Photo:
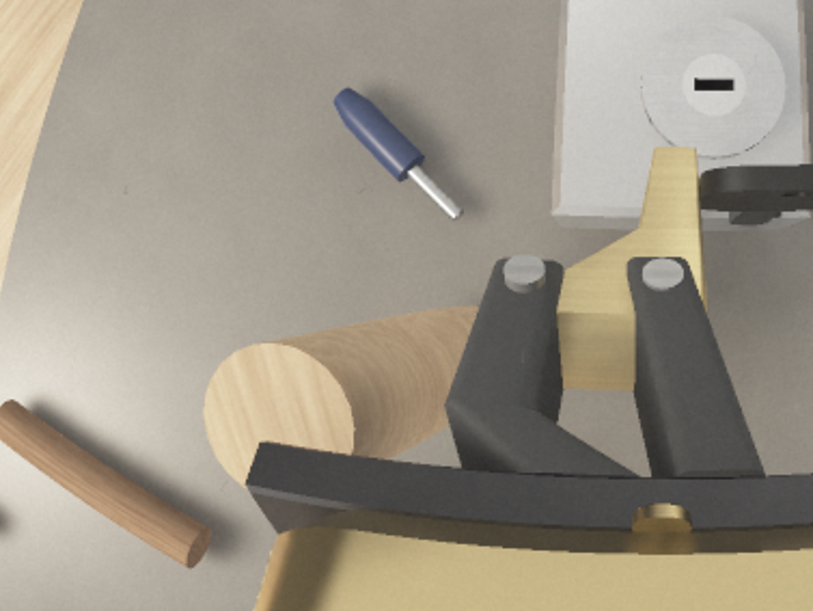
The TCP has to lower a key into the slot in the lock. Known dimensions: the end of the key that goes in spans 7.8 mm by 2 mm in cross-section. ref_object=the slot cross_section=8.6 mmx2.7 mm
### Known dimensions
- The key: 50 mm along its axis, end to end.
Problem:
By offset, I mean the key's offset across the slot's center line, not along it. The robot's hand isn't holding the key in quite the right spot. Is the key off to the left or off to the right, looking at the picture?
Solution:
It's off to the right.
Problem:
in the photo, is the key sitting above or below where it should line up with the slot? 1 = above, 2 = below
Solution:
2
